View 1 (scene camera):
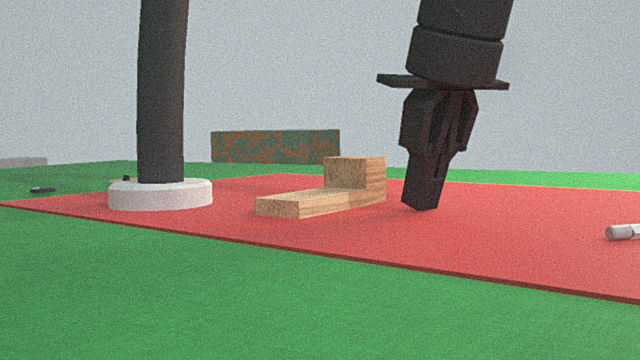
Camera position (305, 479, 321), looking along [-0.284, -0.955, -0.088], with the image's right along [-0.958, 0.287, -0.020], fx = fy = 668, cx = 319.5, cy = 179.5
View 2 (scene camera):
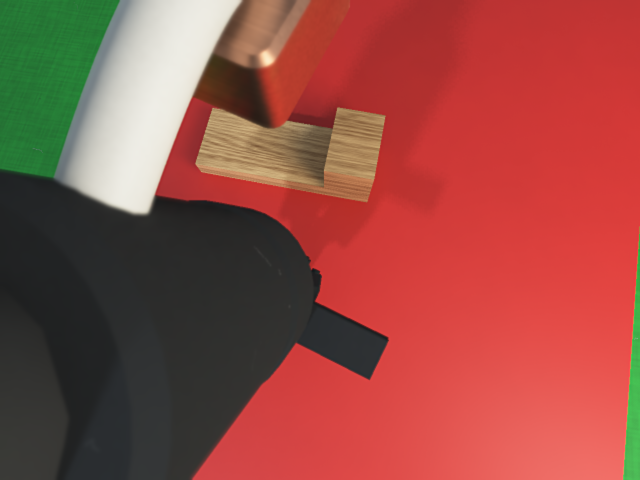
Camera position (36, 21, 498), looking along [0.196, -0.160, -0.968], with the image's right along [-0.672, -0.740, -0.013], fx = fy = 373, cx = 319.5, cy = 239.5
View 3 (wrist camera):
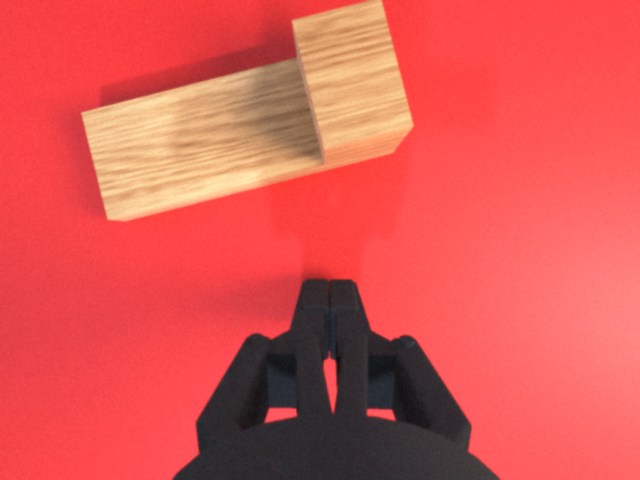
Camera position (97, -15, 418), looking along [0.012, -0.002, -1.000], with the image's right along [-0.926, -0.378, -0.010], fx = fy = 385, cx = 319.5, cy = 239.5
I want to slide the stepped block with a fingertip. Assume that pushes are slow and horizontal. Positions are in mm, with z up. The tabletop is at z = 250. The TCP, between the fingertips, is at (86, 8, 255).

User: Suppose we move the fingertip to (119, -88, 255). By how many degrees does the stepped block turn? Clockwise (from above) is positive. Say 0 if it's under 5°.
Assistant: -40

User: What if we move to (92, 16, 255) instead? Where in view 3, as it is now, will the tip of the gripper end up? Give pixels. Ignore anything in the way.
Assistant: (308, 316)
